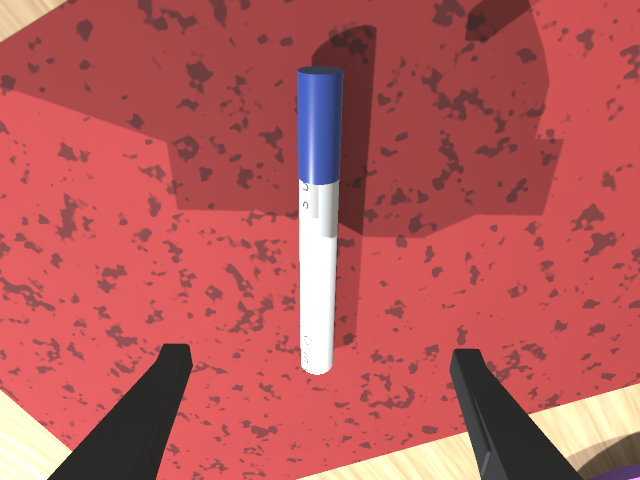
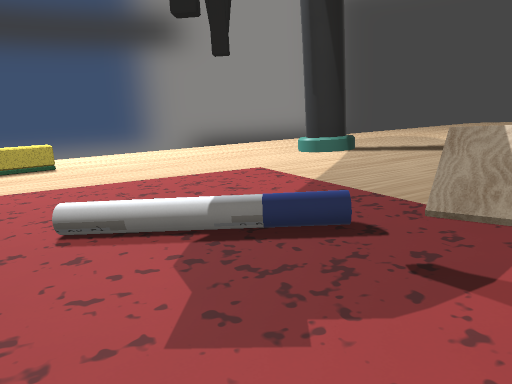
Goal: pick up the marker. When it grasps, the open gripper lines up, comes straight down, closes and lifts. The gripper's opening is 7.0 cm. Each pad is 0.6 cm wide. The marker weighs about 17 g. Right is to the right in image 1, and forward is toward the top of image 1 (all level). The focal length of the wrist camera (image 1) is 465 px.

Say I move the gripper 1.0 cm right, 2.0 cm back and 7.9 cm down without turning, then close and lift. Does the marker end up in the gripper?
Yes
